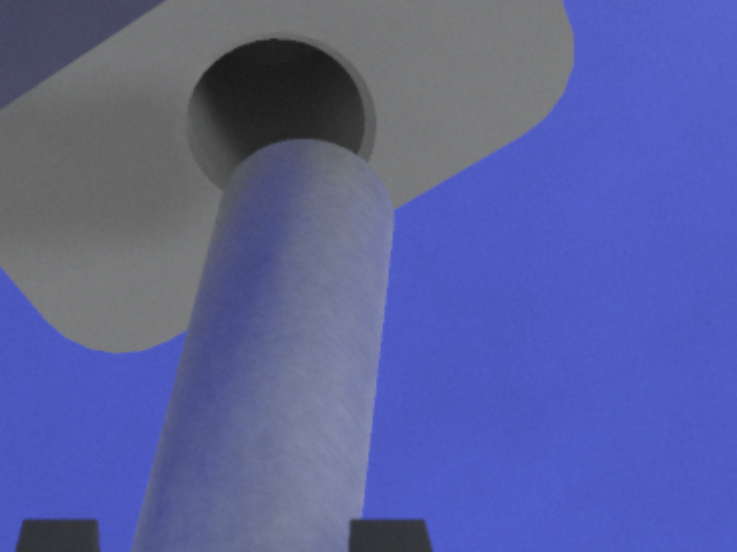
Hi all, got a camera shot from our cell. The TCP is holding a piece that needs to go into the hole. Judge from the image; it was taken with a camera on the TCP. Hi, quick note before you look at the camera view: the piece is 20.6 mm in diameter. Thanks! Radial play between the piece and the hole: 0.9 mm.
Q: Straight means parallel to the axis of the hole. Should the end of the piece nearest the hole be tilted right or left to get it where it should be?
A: left
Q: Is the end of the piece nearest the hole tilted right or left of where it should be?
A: right
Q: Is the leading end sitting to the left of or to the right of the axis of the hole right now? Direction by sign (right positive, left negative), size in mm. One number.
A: 3.1
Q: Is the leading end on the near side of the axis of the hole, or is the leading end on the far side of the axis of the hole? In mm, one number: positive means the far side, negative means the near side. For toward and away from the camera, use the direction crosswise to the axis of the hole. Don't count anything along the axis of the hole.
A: 2.7
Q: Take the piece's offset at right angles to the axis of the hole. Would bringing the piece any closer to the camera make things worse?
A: No
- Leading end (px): (306,220)
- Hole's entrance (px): (275,129)
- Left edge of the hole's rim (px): (185,135)
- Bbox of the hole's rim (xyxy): [185, 43, 364, 211]
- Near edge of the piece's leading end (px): (302,138)
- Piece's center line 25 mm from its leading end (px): (285,333)
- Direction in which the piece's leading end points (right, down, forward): [0.12, -0.65, 0.75]
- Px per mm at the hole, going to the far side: 7.5
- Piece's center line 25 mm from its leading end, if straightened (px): (313,334)
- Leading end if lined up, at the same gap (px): (278,201)
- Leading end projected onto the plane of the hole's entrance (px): (301,148)
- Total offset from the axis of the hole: 4.1 mm
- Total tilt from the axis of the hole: 6.8°
